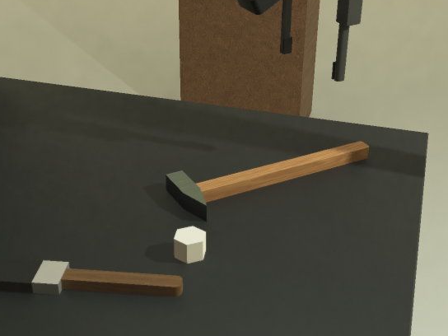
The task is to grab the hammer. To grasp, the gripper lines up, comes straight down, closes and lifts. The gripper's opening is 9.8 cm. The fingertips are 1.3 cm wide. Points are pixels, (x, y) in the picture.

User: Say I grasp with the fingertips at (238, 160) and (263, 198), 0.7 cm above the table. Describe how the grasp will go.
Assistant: It swings in the fingers, since they grip too far from its center of mass.
